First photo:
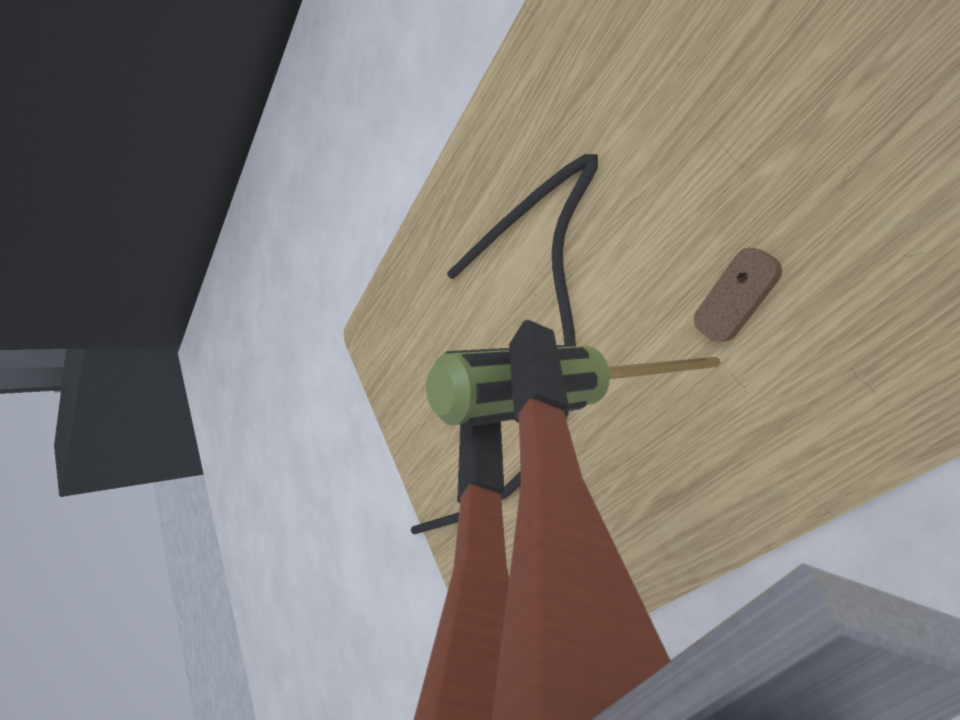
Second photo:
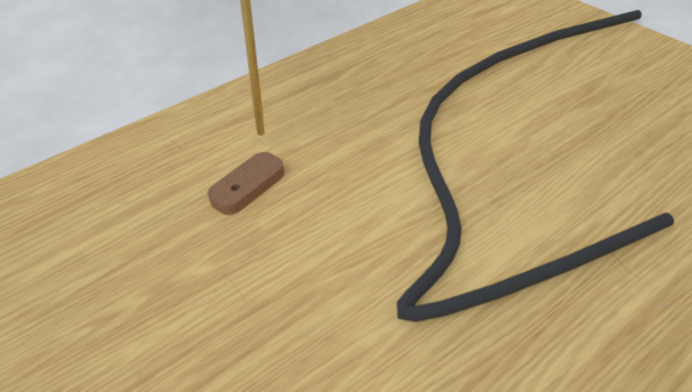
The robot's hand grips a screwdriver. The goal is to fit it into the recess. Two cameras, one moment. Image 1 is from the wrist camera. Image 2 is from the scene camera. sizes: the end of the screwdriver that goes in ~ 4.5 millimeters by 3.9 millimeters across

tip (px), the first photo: (716, 361)
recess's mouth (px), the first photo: (742, 277)
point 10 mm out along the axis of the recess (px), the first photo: (731, 276)
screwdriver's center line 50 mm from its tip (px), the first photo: (642, 369)
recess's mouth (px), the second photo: (235, 187)
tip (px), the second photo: (260, 133)
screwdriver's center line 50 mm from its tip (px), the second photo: (250, 45)
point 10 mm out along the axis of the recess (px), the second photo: (231, 172)
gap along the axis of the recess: 5.2 mm
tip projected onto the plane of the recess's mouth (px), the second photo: (262, 141)
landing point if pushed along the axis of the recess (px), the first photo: (722, 361)
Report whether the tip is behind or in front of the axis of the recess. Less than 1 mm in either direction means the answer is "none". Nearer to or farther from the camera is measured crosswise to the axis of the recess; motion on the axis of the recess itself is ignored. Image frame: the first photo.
behind
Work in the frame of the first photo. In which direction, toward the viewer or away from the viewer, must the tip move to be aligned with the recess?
toward
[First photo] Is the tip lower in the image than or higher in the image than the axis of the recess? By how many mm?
lower, 34.9 mm
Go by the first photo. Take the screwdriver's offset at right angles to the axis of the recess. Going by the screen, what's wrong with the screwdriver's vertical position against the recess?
It's low
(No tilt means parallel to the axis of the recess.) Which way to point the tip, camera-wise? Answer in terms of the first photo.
Away from the camera.
